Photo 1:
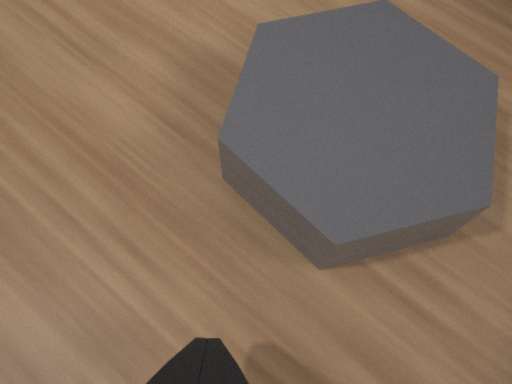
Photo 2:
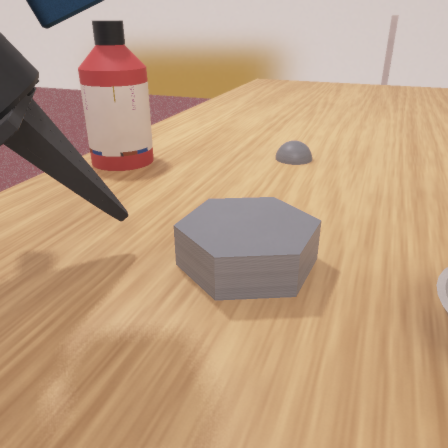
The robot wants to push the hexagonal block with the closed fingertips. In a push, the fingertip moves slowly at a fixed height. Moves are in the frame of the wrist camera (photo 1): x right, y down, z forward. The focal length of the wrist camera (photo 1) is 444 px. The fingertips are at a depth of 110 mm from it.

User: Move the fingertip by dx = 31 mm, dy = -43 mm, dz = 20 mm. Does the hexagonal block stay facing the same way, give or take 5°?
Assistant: Yes.

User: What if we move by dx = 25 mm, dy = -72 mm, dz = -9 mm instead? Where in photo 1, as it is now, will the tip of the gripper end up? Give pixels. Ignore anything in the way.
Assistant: [315, 43]

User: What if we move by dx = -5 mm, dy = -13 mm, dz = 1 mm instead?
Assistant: [187, 293]

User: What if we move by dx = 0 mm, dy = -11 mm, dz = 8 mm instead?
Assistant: [211, 295]

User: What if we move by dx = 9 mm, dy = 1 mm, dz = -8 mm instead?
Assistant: [242, 365]

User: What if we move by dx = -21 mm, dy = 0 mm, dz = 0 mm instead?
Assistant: [123, 347]

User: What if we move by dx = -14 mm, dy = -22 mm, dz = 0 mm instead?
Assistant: [150, 260]
